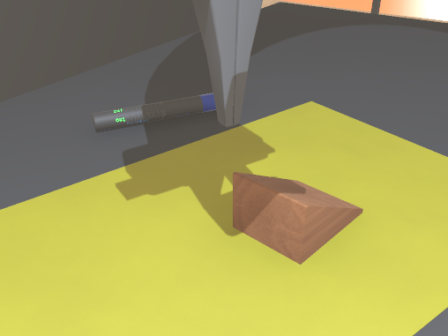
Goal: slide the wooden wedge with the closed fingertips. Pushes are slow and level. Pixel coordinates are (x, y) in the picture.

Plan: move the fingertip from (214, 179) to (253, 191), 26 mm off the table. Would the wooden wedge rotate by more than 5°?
Yes.

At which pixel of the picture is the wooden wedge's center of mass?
(290, 208)

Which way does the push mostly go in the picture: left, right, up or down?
right
